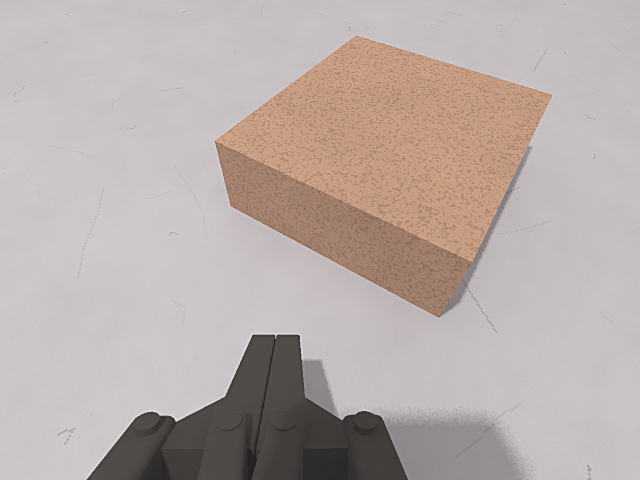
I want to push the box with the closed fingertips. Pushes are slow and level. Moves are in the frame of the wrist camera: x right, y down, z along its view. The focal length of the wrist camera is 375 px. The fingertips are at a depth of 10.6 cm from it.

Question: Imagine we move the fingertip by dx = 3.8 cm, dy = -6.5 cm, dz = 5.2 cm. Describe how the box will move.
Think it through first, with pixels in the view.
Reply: The push goes from (276, 351) to (380, 161).
In the view, it goes mostly up.
The center of mass is at (390, 151). Projected to the push's height, it's at (393, 134).
The push's line passes through the center of mass.
Pushing up, through the center of mass, slides it with almost no turn.
Answer: It slides along with almost no turn.

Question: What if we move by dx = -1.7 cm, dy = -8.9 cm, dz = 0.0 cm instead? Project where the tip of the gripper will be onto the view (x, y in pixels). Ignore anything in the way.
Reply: (216, 36)
